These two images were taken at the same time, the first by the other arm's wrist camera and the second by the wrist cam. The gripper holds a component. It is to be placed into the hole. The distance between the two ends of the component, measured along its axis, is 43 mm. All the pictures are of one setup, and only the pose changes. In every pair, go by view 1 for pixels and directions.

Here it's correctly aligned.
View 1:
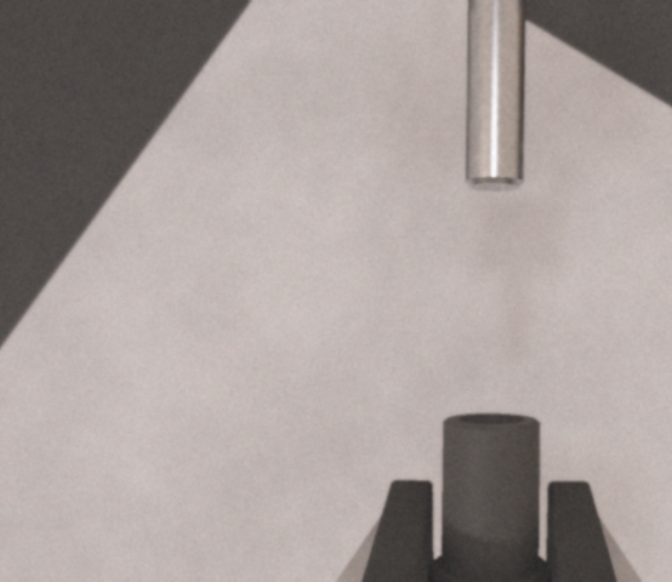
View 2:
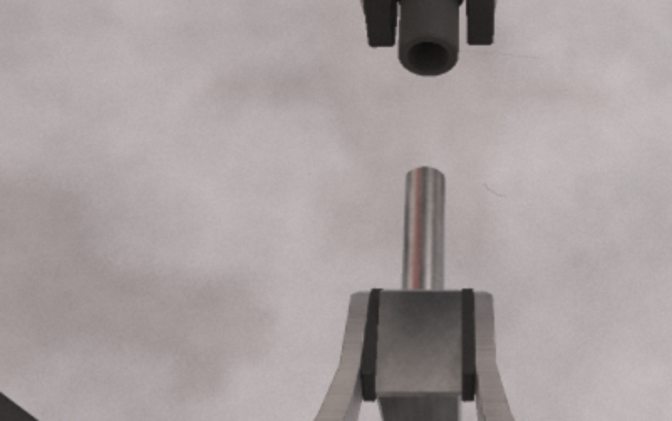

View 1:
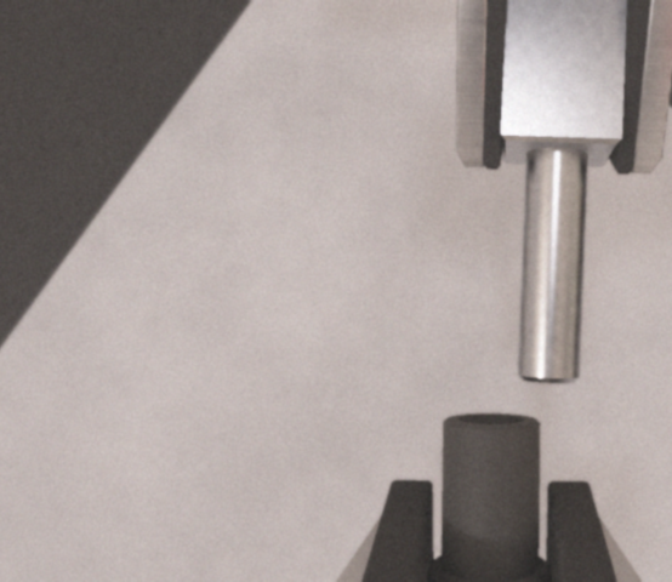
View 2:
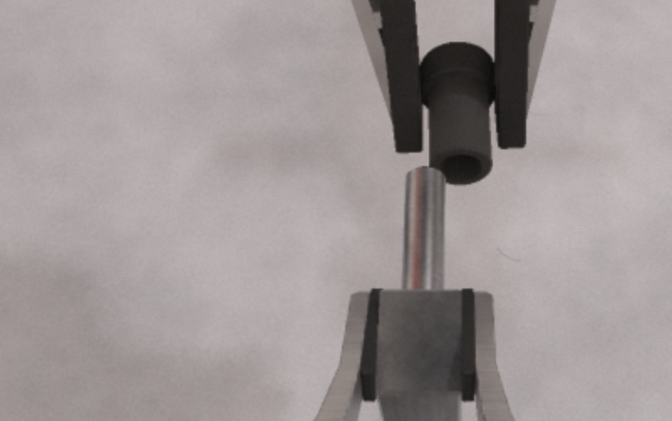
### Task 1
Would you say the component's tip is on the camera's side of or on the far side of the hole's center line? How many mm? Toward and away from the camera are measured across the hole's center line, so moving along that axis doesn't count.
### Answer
Camera's side, 4.4 mm
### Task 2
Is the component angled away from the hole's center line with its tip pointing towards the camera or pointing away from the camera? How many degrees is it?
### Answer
Towards, 1°
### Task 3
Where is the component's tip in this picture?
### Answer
[548, 381]
